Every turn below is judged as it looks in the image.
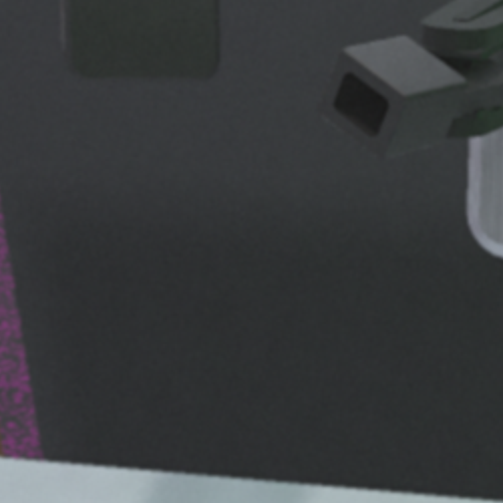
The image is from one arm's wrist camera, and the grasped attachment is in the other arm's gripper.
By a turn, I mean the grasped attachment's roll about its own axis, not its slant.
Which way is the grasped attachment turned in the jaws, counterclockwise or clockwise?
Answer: clockwise
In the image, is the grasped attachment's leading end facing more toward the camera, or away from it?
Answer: toward
